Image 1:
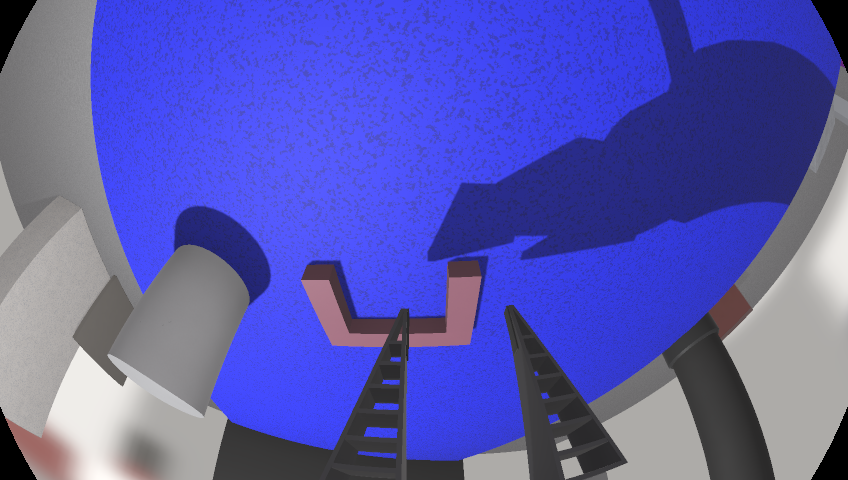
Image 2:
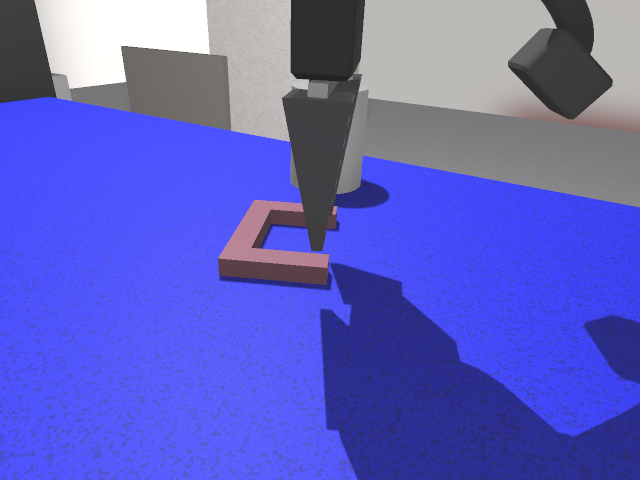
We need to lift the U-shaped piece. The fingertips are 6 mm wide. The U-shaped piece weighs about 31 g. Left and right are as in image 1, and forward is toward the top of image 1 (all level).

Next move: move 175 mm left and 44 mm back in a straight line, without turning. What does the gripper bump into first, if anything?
The solid steel cylinder
